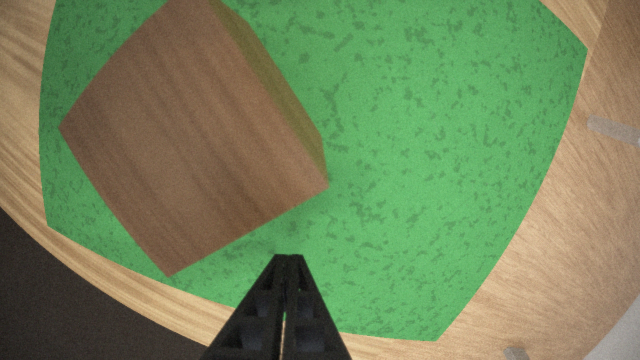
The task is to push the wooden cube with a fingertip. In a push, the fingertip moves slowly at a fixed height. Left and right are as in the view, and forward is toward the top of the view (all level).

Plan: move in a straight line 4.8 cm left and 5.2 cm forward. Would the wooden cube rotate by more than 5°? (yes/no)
yes

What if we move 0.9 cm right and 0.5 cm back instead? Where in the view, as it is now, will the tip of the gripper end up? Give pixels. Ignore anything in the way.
(308, 275)

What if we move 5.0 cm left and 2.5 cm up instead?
(167, 297)
